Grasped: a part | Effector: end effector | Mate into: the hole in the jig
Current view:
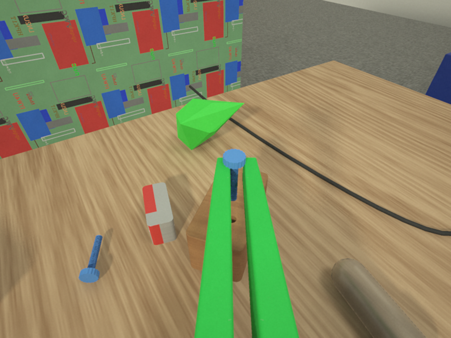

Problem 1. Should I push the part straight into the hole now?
Yes. It's lined up and straight, so push it straight in.
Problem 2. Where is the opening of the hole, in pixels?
[231, 219]
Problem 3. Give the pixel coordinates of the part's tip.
[232, 198]
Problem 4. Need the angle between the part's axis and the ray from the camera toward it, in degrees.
43°
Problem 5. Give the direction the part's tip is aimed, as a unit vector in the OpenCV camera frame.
[-0.01, 0.75, 0.66]
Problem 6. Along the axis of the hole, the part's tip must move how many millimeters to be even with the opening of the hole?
19.8 mm
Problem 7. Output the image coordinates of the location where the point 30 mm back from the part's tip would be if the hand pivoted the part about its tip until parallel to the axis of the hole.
[233, 159]
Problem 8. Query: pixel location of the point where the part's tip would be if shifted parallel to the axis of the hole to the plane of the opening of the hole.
[232, 219]
